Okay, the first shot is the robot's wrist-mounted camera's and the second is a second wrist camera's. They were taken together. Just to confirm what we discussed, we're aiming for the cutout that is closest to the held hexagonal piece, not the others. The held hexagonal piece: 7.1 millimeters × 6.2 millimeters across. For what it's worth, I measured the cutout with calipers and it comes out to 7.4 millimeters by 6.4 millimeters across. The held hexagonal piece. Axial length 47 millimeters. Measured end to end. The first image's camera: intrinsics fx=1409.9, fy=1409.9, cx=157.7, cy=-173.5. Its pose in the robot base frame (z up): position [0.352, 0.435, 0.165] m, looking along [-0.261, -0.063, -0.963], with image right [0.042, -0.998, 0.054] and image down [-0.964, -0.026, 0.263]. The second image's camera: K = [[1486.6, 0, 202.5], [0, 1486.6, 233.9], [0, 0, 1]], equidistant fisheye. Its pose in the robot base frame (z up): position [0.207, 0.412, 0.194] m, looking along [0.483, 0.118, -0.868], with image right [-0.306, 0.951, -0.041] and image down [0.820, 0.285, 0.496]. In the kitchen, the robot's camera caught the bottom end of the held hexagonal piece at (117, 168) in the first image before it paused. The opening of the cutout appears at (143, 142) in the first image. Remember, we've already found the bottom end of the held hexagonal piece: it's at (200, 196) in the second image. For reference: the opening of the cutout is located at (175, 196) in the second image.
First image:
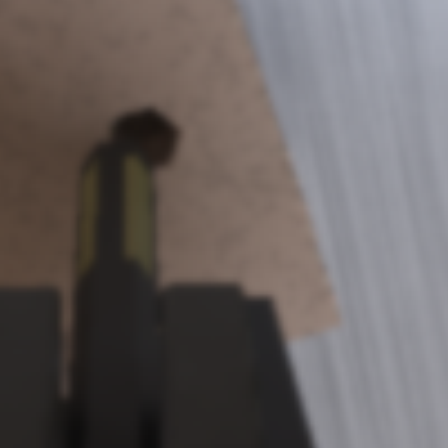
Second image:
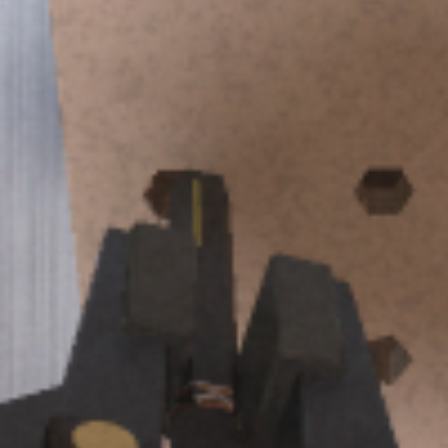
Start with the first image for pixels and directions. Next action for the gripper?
Swing the held hexagonal piece's tail end 2.2° right and 2.9° towards the camera, pivoting on its tip. Turn it 17.9° counterclockwise, as seen from its tail end. Move the held hexagonal piece 2.6 mm right and 1.6 mm towards the camera. Then guide it straight in.
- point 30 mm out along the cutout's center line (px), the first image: (160, 332)
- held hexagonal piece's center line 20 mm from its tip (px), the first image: (115, 301)
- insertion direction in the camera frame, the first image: [-0.05, -0.26, 0.96]
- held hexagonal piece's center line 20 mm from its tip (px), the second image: (201, 281)
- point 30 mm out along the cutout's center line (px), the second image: (158, 341)
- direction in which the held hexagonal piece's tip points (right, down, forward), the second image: [-0.01, -0.46, 0.89]
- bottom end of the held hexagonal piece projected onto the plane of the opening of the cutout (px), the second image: (200, 188)
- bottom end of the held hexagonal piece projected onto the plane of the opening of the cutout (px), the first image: (117, 159)

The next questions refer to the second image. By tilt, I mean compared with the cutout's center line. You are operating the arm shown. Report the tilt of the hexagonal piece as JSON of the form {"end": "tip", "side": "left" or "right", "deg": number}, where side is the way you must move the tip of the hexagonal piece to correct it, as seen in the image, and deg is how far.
{"end": "tip", "side": "right", "deg": 2.5}

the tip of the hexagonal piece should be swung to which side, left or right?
right
